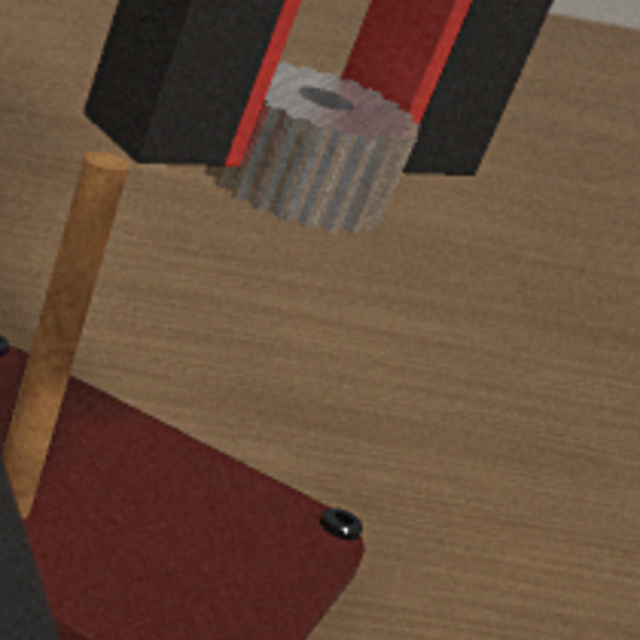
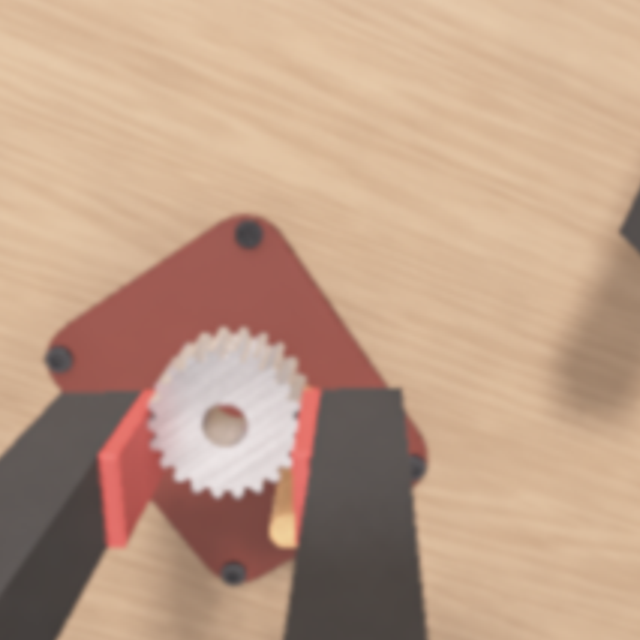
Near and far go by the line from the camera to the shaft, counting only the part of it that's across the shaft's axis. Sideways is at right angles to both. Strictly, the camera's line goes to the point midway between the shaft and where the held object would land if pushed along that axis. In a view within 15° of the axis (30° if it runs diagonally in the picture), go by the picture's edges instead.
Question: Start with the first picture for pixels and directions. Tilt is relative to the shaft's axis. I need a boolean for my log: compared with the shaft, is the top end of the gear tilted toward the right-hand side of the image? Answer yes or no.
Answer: yes
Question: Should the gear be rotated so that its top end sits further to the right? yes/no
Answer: no
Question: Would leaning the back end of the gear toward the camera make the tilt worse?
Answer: Yes
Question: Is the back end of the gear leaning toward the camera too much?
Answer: Yes
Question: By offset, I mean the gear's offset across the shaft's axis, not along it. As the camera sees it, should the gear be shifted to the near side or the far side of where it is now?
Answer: the far side
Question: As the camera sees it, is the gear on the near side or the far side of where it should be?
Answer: the near side
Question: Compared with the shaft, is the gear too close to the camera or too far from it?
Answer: Too close
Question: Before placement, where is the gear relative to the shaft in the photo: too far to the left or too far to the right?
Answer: It's too far to the right.
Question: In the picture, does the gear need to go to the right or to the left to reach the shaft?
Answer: It needs to go to the left.
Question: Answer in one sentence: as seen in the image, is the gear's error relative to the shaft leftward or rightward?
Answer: Its error is rightward.
